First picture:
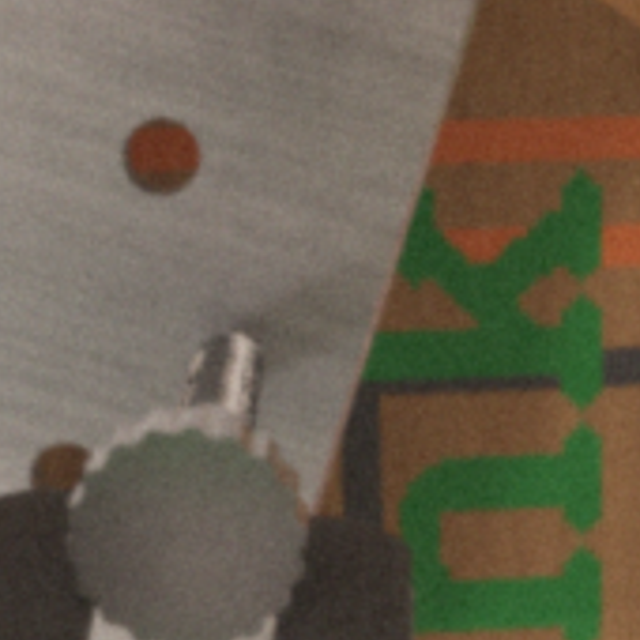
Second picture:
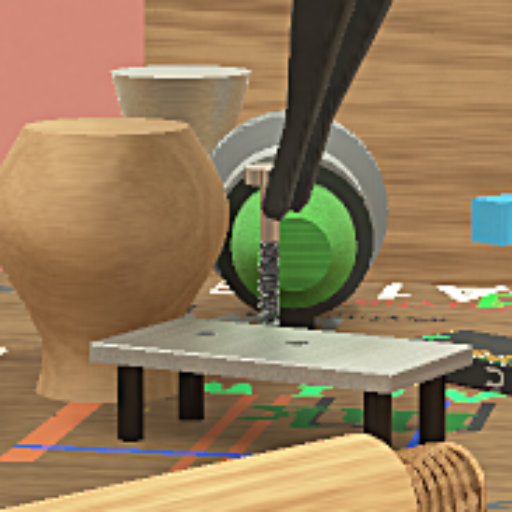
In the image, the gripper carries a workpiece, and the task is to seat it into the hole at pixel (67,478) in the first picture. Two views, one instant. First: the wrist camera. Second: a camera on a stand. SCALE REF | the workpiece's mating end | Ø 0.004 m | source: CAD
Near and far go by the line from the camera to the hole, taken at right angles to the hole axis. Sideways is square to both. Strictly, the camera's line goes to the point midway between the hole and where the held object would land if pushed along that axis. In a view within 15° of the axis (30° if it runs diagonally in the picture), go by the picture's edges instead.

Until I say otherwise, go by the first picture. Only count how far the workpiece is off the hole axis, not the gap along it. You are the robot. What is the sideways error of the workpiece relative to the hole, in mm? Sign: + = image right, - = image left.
+6.4 mm
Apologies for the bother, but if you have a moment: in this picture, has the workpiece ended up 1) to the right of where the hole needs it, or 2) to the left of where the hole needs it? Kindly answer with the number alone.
1
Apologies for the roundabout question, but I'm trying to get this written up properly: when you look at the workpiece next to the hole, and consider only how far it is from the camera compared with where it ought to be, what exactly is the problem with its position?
It's too close to the camera
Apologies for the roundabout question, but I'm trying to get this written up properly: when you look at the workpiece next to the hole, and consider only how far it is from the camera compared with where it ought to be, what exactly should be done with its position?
Move it farther from the camera
